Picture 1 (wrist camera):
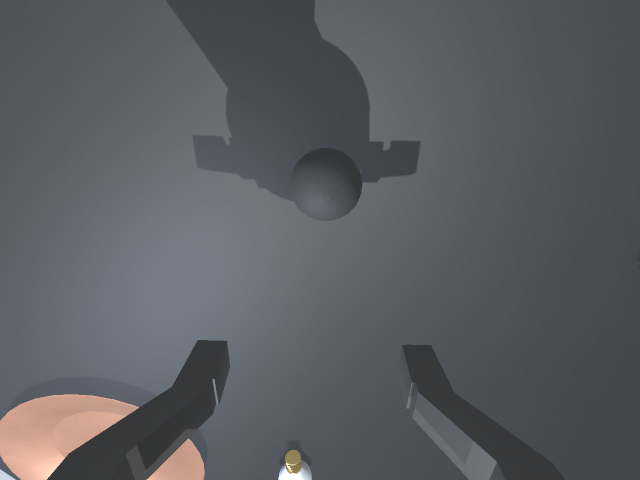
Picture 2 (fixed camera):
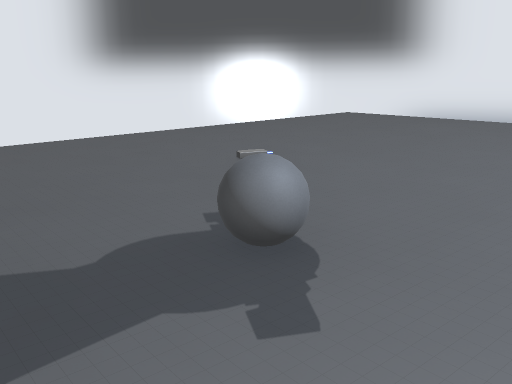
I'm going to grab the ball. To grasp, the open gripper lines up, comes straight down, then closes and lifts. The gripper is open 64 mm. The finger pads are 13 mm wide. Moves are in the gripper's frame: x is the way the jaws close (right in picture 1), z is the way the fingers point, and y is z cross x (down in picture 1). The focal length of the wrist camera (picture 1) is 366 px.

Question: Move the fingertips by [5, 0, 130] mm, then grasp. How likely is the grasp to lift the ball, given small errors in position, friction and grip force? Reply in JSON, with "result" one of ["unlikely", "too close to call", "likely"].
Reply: {"result": "too close to call"}

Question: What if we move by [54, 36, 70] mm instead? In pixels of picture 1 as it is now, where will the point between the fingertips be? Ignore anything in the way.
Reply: [406, 312]

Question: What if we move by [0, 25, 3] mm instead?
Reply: [313, 395]
